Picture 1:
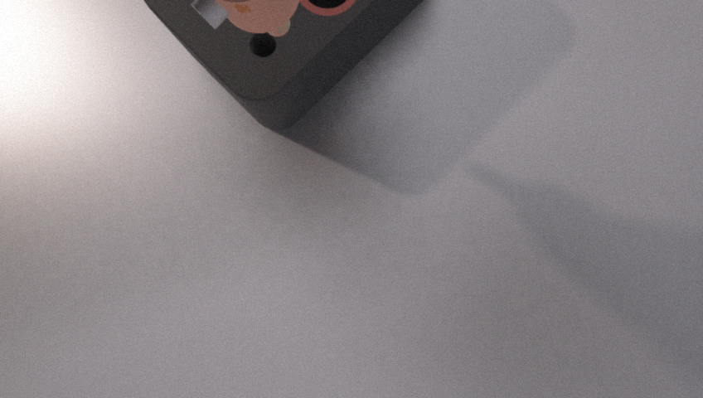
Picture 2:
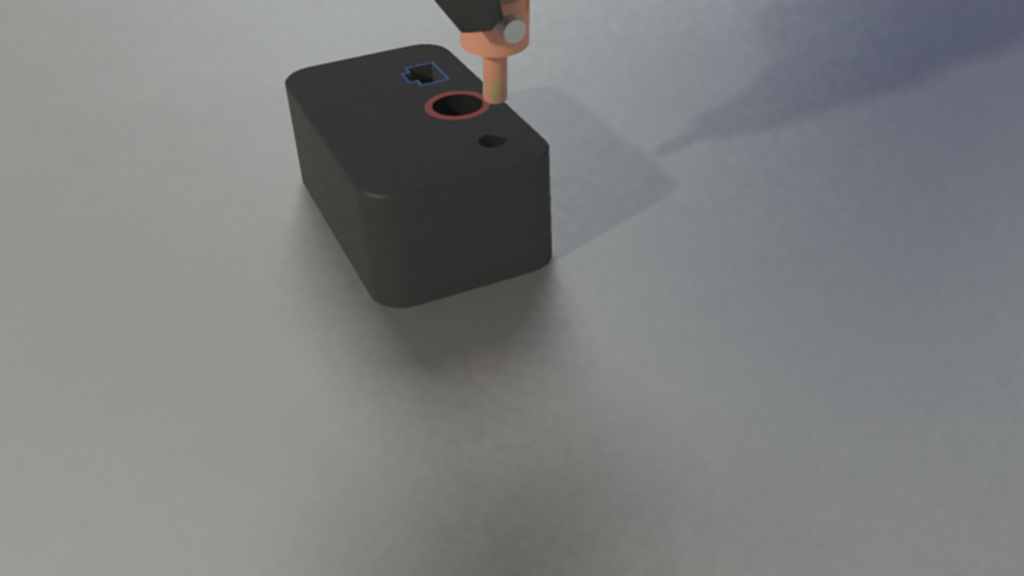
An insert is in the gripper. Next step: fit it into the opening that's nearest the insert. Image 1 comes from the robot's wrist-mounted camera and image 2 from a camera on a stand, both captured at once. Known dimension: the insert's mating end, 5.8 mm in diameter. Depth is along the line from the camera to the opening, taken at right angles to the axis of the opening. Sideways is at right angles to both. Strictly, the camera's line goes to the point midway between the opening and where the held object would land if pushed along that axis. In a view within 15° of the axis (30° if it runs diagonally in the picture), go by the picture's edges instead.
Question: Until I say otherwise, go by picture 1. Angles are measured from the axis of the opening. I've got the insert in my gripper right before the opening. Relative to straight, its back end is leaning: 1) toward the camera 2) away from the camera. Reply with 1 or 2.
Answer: 1
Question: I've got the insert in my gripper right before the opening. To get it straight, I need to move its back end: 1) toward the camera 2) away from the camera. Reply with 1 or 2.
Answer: 2
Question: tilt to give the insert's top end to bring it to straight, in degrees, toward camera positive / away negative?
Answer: -2.4°
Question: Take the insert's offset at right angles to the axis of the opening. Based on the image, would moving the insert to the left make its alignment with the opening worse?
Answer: No
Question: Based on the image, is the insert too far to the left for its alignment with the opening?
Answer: No
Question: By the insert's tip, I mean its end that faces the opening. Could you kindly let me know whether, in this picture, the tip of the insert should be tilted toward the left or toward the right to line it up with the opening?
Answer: The tip should be tilted toward the left.
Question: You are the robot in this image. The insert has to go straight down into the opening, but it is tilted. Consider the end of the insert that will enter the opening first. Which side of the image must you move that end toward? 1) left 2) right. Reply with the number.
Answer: 1
